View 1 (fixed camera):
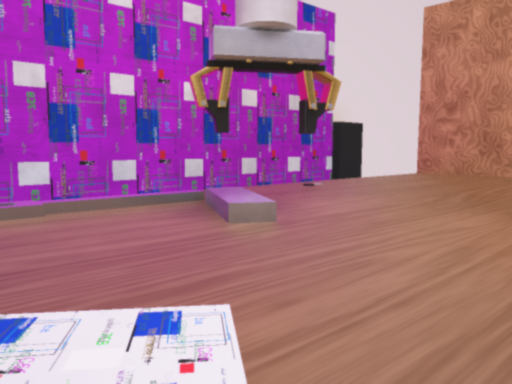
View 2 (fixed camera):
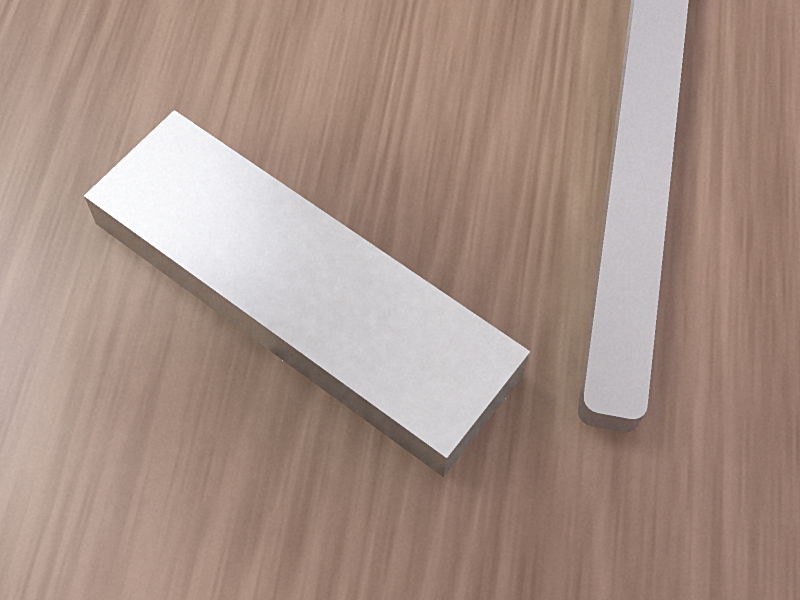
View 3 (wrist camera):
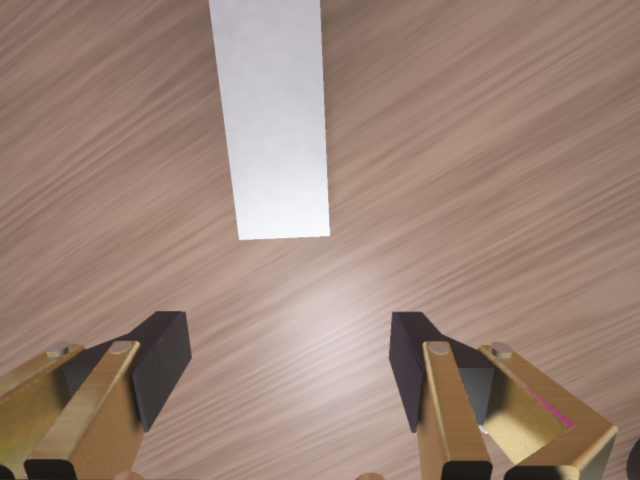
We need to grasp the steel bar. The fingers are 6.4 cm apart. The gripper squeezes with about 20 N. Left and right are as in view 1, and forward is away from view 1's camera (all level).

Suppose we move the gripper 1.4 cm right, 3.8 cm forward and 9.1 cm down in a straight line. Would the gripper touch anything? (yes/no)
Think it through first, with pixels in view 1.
Path of the gripper's tip: (265, 133) to (278, 230)
Height above the table: 7.9 cm to -1.2 cm
After 6.7 cm, a finger hits the steel bar at (240, 202).
Answer: yes
